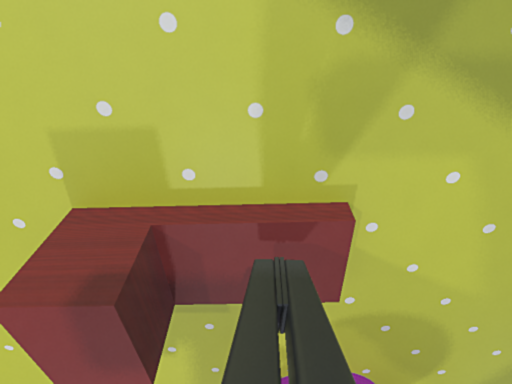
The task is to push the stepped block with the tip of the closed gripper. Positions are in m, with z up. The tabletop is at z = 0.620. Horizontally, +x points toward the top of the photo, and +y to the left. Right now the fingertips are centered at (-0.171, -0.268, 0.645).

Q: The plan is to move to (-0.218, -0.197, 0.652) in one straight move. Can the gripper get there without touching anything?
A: No.
